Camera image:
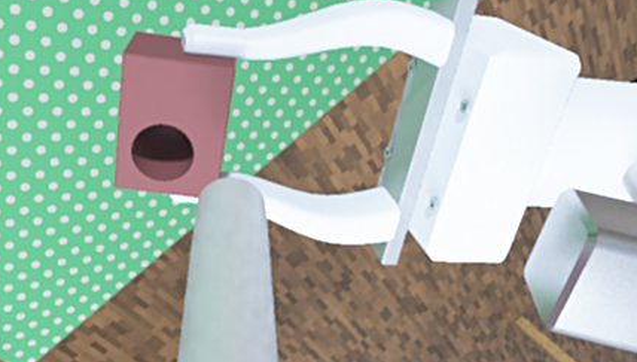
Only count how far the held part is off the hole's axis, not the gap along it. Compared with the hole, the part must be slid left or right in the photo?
Left
